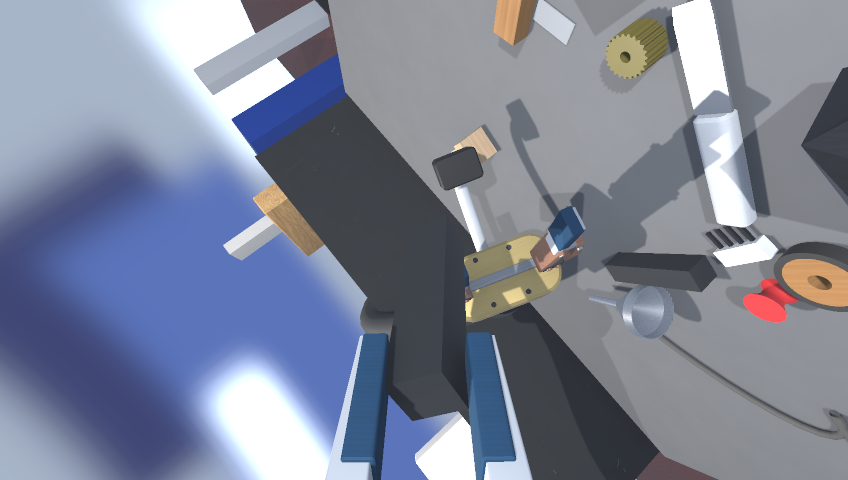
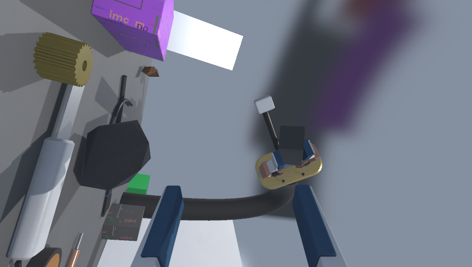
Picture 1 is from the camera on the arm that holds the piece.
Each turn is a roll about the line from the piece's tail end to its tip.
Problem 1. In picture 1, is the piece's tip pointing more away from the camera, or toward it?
Away
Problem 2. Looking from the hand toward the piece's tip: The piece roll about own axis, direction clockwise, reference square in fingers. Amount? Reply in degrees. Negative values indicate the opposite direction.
-26
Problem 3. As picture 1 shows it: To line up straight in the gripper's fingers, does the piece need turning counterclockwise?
No
